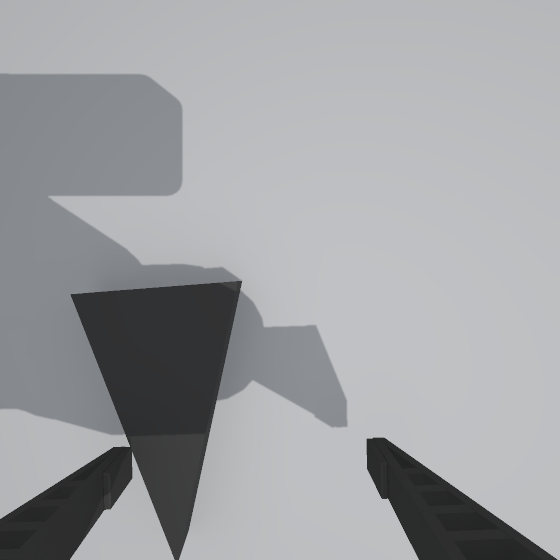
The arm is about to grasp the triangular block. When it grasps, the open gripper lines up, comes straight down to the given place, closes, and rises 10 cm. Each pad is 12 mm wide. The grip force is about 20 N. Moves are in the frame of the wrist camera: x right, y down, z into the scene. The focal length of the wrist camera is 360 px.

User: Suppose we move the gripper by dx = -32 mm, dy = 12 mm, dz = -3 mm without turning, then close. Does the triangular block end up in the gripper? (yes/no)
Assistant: no

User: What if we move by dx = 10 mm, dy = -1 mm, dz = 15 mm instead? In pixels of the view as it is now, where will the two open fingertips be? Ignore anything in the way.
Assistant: (172, 440) and (381, 432)

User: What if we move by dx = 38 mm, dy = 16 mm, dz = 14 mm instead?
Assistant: (241, 485) and (452, 477)

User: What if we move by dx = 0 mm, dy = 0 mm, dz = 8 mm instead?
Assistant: (141, 451) and (361, 443)

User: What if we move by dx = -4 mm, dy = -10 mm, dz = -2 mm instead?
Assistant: (117, 436) and (355, 428)
